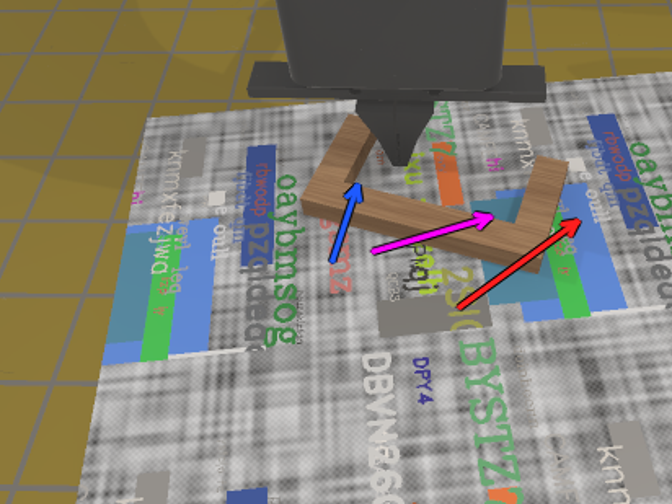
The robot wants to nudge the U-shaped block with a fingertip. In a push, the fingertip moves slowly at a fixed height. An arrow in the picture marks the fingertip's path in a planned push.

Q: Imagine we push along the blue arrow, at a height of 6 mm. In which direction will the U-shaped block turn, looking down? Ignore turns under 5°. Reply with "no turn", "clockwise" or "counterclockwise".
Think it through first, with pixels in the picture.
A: The push goes from [332, 261] to [357, 186].
In the picture, it goes mostly up.
The center of mass is at [430, 201].
The push's line passes left of the center of mass.
Pushing up, left of the center of mass, turns it clockwise.
Answer: clockwise
